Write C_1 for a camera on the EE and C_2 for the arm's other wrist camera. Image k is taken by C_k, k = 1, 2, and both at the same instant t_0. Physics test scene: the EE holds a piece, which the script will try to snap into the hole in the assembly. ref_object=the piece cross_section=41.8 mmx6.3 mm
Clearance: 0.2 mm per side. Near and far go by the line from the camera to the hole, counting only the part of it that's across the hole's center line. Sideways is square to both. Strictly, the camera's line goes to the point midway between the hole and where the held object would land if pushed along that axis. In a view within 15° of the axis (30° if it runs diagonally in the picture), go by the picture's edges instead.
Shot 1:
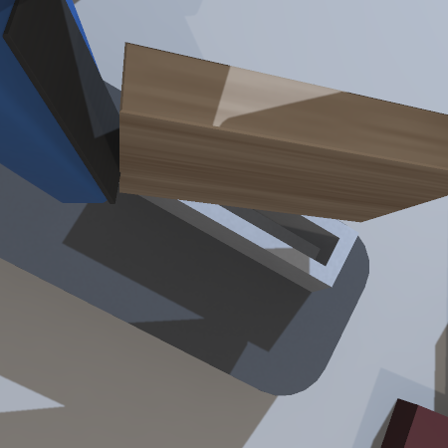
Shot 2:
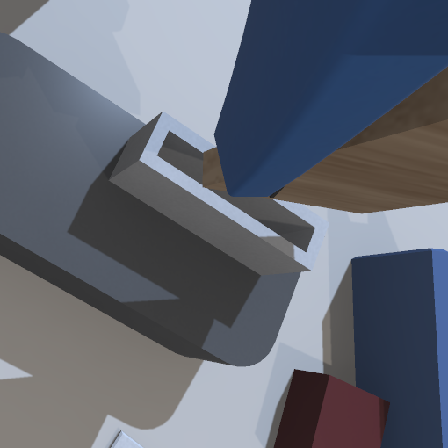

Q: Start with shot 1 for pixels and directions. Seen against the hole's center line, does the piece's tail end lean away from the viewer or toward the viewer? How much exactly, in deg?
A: 0°

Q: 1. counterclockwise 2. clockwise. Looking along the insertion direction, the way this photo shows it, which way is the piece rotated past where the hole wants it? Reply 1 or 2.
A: 1

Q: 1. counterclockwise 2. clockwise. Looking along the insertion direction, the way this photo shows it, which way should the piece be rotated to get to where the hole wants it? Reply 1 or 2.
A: 2

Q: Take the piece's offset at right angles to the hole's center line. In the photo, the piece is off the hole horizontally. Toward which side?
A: The right side

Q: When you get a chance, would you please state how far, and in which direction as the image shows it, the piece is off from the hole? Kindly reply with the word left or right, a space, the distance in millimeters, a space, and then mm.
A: right 1 mm

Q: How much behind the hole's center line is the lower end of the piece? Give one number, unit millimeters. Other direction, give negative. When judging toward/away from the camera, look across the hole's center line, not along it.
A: -2

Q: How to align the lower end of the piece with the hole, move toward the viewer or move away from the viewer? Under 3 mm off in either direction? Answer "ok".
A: ok
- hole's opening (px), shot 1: (241, 199)
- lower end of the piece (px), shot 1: (251, 190)
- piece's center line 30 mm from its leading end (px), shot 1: (320, 135)
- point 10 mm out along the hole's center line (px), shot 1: (248, 184)
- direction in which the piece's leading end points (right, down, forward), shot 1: [-0.35, 0.04, 0.94]
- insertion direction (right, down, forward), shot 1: [-0.24, 0.10, 0.97]
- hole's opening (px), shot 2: (239, 193)
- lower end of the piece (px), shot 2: (288, 185)
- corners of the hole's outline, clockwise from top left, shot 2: (169, 130), (315, 227), (306, 252), (156, 155)
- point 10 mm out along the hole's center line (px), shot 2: (275, 180)
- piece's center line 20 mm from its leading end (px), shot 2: (412, 158)
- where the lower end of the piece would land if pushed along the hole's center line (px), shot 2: (240, 201)
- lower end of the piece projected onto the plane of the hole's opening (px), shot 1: (242, 208)
